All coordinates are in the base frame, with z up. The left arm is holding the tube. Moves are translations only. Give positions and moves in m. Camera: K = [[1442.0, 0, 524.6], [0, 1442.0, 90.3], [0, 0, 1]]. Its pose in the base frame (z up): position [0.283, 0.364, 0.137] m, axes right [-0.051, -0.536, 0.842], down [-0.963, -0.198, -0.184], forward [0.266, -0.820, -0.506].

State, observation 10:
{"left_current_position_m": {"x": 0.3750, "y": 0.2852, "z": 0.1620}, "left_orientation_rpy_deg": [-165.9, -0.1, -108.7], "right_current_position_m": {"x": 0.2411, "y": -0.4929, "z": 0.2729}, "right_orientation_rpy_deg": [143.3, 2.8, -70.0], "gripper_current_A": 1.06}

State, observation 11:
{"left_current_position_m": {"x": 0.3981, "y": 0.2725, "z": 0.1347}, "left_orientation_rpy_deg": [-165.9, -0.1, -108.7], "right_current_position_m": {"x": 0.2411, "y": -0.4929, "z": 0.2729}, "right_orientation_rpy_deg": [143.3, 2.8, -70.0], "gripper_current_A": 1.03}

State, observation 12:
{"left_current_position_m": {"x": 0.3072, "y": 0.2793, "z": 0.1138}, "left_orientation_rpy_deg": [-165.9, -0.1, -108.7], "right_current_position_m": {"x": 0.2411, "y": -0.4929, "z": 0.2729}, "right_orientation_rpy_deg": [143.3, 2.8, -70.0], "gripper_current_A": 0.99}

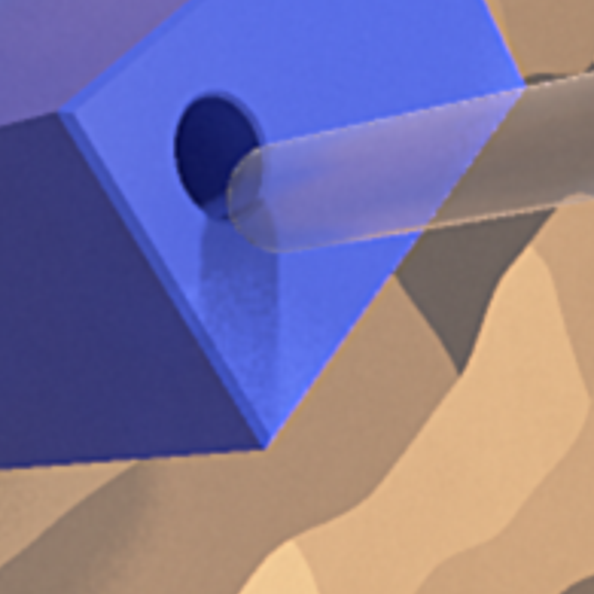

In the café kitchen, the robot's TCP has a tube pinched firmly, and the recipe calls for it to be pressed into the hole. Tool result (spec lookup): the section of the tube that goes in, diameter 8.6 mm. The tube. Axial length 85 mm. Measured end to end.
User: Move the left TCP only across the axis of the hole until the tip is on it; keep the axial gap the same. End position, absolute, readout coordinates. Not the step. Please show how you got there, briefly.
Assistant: Now at {"x": 0.3072, "y": 0.2793, "z": 0.1138}
Move by {"x": 0.0037, "y": 0.0020, "z": 0.0000}
x: 0.3072 + 0.0037 = 0.3109
y: 0.2793 + 0.0020 = 0.2813
z: 0.1138 + 0.0000 = 0.1138
Answer: {"x": 0.3109, "y": 0.2813, "z": 0.1138}
